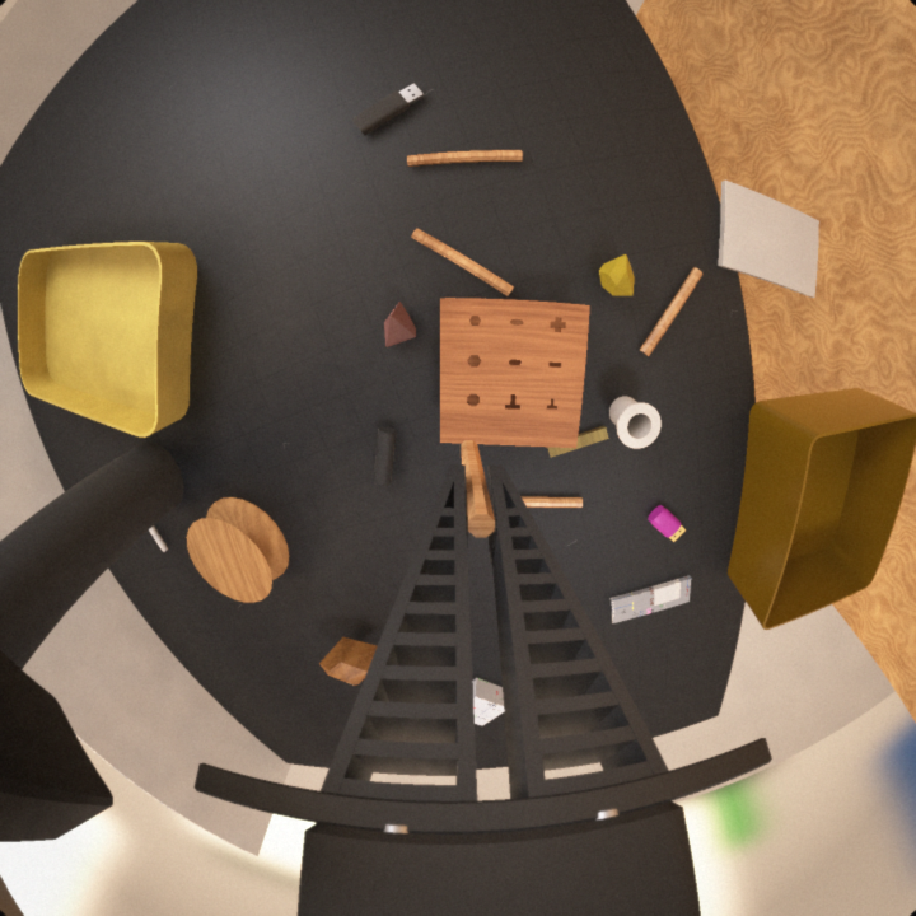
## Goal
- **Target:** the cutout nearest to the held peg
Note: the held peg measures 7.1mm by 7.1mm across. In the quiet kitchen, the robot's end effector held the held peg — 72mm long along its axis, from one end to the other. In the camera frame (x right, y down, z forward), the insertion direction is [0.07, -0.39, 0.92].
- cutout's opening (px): [473, 400]
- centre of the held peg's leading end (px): [469, 447]
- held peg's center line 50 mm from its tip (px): [476, 493]
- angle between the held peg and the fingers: 18°

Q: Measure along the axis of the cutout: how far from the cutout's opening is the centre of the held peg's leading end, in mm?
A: Unclear when looking along the axis: about 58 to 82 mm. A side view would help.
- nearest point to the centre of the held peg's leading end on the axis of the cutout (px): [467, 441]
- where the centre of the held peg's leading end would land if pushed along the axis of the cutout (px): [474, 405]

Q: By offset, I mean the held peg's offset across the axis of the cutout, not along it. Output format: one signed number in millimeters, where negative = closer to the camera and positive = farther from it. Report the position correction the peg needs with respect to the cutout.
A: -2.8

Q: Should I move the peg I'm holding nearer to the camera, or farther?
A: I should move it nearer.

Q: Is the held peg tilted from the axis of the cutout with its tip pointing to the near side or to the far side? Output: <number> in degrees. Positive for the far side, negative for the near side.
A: +5

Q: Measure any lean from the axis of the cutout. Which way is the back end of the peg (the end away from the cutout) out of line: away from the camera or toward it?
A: Toward it

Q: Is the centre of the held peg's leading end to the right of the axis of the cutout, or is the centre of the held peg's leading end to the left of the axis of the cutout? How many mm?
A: right, 1.1 mm
